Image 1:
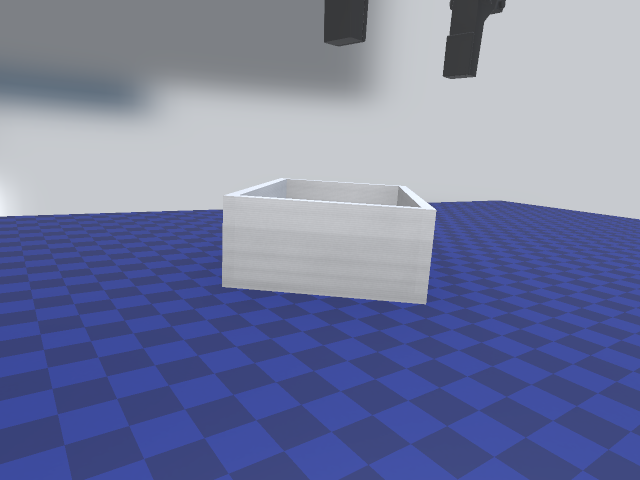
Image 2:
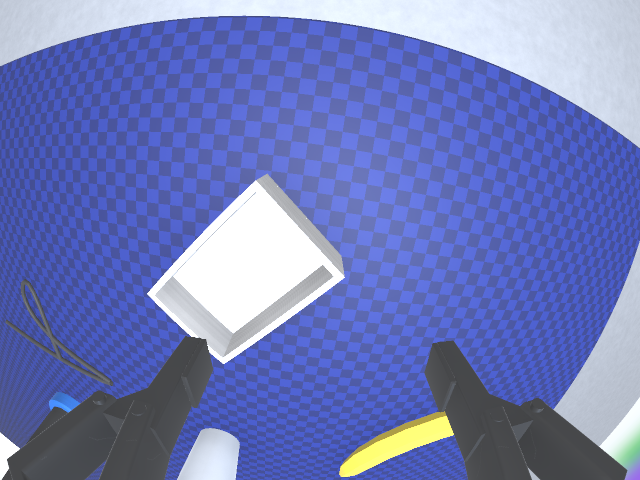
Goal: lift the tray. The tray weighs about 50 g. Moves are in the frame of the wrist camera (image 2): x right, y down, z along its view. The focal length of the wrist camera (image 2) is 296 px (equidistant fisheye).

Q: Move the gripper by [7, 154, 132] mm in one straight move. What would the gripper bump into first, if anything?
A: The banana
